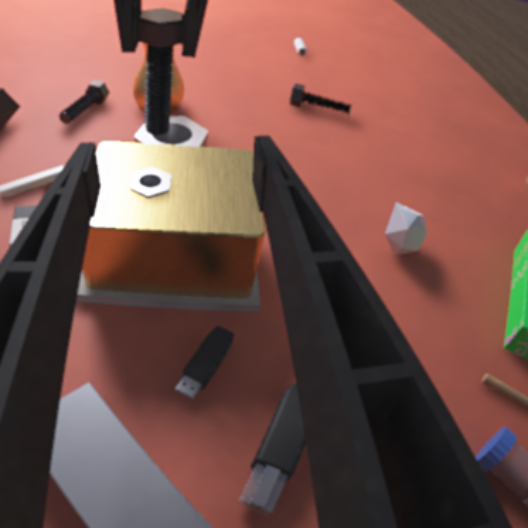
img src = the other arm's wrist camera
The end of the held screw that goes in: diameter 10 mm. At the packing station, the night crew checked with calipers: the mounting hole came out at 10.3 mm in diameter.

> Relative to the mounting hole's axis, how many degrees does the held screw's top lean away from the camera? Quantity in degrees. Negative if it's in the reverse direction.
-1

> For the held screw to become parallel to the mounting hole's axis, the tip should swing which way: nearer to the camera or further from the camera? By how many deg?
1° nearer

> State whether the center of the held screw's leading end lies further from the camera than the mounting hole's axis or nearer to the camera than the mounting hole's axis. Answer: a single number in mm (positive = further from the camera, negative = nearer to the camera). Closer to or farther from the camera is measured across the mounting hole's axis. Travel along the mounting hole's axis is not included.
-1
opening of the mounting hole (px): (150, 180)
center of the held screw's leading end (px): (157, 129)
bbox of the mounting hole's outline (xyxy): [138, 173, 162, 188]
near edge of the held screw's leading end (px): (157, 136)
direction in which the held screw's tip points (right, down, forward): [-0.05, 0.76, 0.64]
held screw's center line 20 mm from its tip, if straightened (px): (157, 83)
